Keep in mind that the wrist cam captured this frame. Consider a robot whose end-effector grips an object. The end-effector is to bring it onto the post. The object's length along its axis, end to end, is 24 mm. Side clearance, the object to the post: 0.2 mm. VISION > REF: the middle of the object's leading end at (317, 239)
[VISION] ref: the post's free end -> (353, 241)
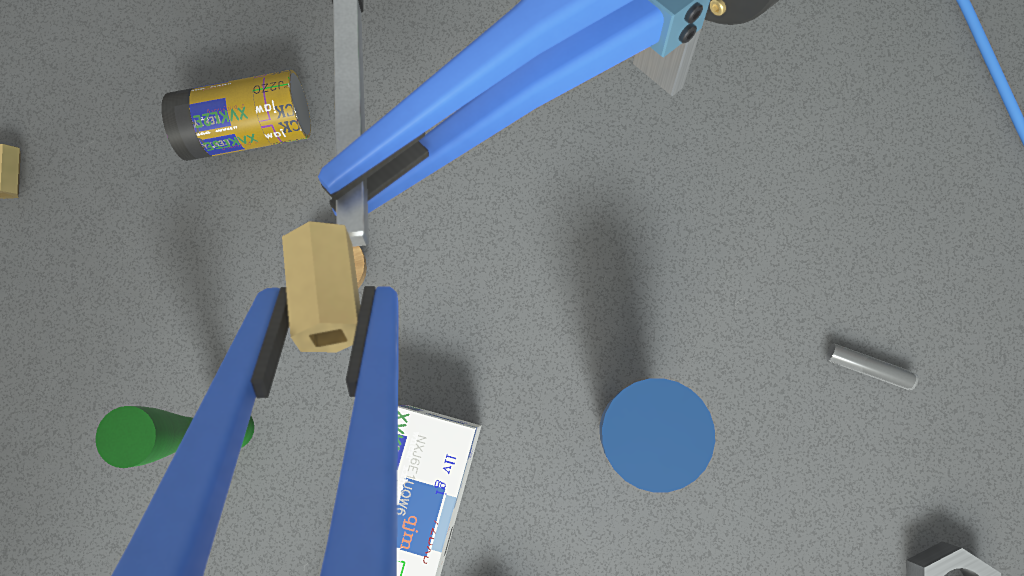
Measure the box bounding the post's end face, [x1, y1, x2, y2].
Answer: [339, 235, 366, 247]
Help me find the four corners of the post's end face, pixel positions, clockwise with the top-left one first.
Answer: (339, 237), (362, 235), (366, 245), (343, 247)
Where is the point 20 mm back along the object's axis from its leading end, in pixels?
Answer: (326, 320)
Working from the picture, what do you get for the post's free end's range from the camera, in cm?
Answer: 18.0 cm
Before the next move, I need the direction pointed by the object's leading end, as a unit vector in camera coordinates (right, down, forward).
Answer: [-0.20, -0.87, 0.44]
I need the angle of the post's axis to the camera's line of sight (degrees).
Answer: 63 degrees
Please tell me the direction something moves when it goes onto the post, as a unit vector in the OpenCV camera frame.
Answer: [-0.10, -0.91, 0.40]
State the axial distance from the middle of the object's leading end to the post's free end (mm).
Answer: 2.1 mm
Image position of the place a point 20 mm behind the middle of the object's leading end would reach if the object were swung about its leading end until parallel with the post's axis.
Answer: (318, 324)
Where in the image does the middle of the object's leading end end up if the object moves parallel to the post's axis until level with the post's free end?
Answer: (317, 230)
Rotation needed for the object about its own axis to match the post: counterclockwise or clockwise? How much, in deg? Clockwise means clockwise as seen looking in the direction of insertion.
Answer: 0 degrees
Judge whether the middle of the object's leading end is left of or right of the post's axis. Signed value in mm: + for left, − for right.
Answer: 7.7
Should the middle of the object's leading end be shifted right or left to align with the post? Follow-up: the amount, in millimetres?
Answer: right, 7.7 mm
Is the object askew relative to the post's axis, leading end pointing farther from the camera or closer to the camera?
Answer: farther
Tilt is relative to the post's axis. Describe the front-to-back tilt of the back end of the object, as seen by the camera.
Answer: Leaning toward the camera
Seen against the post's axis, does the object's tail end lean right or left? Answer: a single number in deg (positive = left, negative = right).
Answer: -5
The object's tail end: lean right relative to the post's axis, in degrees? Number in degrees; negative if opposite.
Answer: 5
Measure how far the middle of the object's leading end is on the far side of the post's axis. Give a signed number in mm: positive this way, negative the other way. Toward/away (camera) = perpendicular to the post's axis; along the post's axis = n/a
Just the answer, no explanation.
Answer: -5.2
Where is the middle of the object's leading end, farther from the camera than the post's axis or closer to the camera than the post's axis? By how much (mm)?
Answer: closer, 5.2 mm
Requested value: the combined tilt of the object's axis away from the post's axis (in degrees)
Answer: 7 degrees
